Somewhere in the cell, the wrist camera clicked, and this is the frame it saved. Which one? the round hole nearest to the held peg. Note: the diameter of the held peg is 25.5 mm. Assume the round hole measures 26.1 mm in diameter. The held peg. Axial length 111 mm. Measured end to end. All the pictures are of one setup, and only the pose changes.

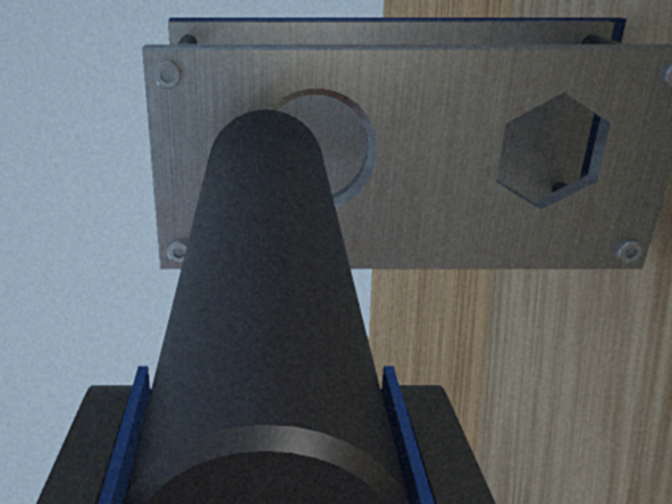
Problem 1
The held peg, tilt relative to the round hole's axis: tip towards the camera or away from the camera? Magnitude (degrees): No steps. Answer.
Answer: 0°
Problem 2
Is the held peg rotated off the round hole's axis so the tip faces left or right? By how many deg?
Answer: 0°
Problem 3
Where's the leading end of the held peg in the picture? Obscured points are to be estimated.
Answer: (265, 166)
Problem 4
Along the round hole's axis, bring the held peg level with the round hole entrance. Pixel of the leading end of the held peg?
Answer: (265, 152)
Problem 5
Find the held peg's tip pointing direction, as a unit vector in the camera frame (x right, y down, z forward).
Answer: [0.00, -0.49, 0.87]
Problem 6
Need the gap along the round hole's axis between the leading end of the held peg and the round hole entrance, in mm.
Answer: 10.6 mm

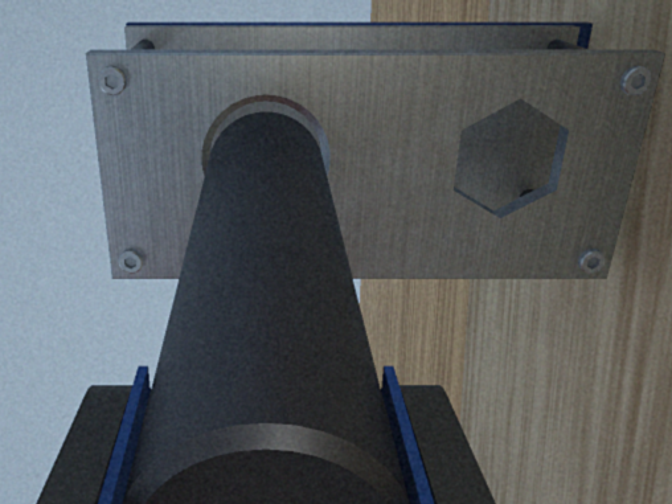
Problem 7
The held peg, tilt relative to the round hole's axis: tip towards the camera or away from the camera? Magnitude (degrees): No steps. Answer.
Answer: 0°
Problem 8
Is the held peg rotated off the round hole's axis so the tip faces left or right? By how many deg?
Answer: 0°
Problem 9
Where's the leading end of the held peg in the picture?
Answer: (265, 168)
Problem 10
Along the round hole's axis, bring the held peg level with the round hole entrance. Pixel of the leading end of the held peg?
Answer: (265, 160)
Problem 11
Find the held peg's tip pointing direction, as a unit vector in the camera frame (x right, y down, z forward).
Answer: [0.00, -0.48, 0.88]
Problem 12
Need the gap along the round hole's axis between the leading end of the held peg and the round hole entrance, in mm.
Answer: 5.7 mm

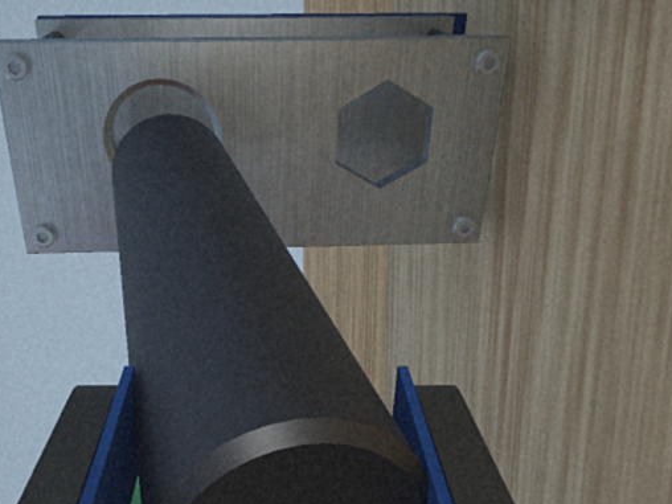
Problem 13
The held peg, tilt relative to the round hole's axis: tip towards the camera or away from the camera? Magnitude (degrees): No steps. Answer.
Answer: away, 2°
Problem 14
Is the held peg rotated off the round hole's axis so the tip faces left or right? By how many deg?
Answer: left, 8°
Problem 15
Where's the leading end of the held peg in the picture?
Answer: (170, 171)
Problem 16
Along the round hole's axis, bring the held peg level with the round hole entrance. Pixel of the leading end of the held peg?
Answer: (176, 141)
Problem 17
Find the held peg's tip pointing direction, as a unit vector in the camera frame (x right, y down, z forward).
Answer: [-0.21, -0.47, 0.86]
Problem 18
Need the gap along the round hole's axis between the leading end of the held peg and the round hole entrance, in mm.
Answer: 25.4 mm
